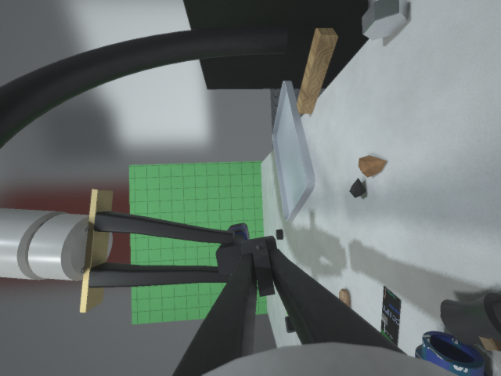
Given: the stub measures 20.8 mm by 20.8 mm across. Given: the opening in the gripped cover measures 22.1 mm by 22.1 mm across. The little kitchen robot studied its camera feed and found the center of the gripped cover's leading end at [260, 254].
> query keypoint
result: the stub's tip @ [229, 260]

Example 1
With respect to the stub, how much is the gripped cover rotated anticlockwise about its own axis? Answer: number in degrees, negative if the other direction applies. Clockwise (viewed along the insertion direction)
-2
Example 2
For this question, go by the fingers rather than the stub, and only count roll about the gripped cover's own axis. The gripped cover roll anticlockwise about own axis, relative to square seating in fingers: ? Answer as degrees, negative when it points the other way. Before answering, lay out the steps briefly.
Across its leading end, its midline runs from [243, 257] to [276, 251]
Square in the fingers, that would run from [243, 257] to [276, 251]
So it's rolled about 0°
Answer: 0
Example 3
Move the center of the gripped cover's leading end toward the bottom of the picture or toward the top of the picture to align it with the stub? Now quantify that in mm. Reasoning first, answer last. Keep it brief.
Leading end at [260, 254], stub at [229, 260]
Gap along the axis ≈ 6.2 mm
Pushed straight on, it lands at [259, 252]
Its miss has a component of 7.8 px toward the top of the picture
Scale that way ≈ 1.29 px/mm
Offset = 7.8 / 1.29 = 6.0 mm
Answer: 6.0 mm down
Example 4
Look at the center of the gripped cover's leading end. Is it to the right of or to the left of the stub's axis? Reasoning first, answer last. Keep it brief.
Leading end at [260, 254], stub at [229, 260]
Gap along the axis ≈ 6.2 mm
Pushed straight on, it lands at [259, 252]
Its miss has a component of 29.9 px to the right
Scale that way ≈ 1.26 px/mm
Offset = 29.9 / 1.26 = 23.7 mm
Answer: Right
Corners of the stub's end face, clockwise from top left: [214, 249], [240, 244], [245, 270], [219, 276]
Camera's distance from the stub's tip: 18.2 cm
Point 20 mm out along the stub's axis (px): [227, 268]
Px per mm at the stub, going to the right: 1.3
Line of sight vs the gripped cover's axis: 14°
